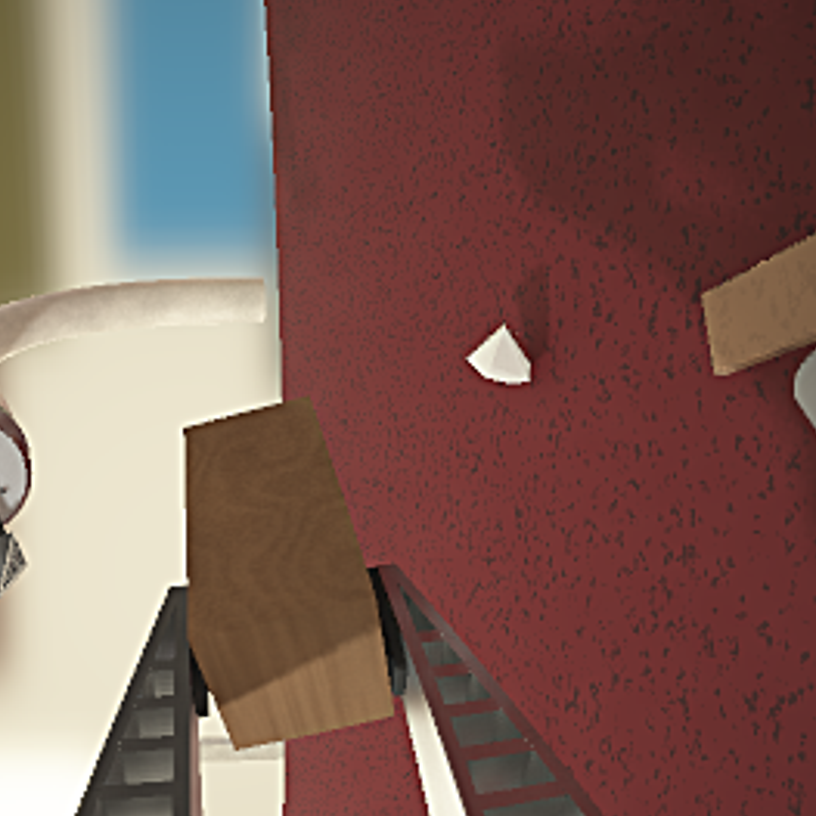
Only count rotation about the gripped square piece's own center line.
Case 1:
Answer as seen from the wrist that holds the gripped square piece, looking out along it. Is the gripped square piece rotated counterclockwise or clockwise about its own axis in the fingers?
Counterclockwise
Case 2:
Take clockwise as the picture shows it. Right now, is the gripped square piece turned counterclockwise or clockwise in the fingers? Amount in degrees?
10 degrees counterclockwise
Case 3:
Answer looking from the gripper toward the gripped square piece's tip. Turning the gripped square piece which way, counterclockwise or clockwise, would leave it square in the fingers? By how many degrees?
10 degrees clockwise
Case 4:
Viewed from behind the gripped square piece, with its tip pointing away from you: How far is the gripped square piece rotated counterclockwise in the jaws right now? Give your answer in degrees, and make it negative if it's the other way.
10
